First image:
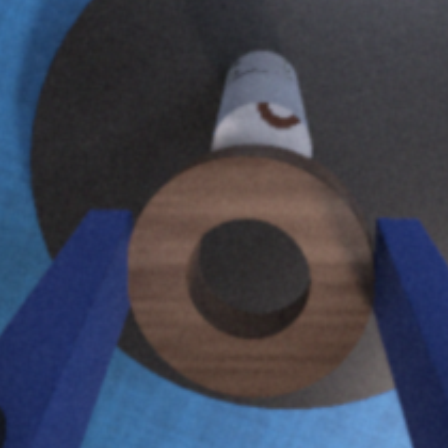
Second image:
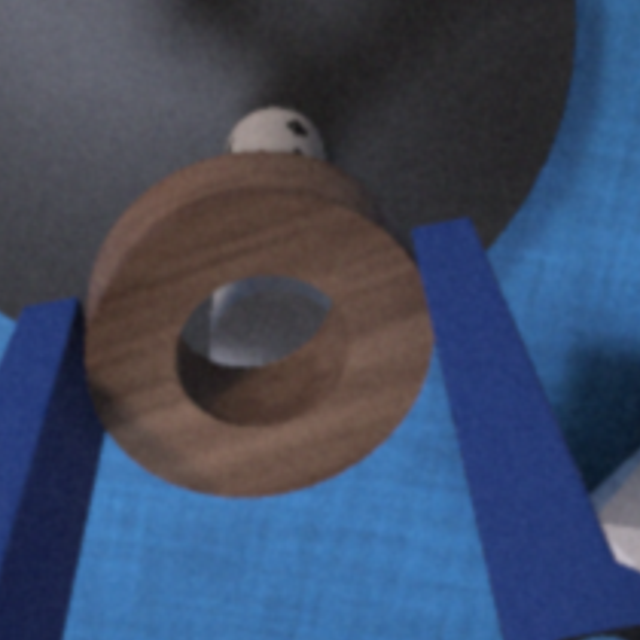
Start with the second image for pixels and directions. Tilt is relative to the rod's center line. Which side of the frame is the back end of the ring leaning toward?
Right

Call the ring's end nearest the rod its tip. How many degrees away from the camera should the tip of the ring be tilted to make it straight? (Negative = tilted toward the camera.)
3°

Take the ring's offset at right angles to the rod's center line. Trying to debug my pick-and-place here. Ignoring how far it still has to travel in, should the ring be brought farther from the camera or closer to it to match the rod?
Farther

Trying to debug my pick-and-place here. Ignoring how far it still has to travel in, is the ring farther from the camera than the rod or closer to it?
Closer

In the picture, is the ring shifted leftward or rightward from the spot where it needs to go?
It's shifted leftward.

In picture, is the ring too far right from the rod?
No

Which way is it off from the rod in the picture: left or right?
Left
